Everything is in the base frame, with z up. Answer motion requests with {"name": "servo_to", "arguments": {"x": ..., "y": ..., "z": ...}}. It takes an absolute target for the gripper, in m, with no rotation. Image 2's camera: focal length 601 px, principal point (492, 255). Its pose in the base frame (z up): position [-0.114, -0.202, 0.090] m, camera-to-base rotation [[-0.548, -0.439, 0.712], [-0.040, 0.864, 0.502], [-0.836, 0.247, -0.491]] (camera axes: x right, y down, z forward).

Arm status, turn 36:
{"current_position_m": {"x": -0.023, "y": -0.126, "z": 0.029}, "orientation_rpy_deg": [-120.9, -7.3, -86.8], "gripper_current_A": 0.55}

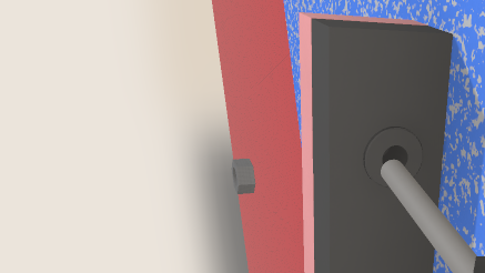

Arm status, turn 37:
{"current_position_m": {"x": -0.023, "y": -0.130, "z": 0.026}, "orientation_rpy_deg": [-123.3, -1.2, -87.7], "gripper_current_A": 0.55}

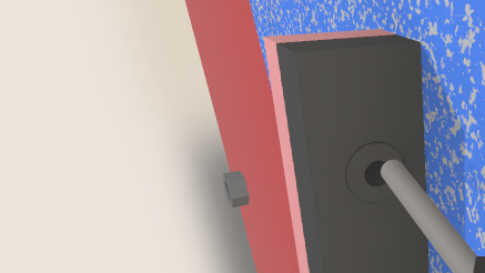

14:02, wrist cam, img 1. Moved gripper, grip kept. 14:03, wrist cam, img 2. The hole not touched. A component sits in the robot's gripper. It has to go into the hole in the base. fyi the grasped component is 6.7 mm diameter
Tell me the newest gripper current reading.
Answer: 0.55 A
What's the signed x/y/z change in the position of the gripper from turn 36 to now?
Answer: {"x": 0.000, "y": -0.004, "z": -0.003}
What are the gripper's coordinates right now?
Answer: {"x": -0.023, "y": -0.130, "z": 0.026}
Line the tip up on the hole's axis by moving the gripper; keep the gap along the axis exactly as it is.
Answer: {"name": "servo_to", "arguments": {"x": -0.023, "y": -0.119, "z": 0.020}}
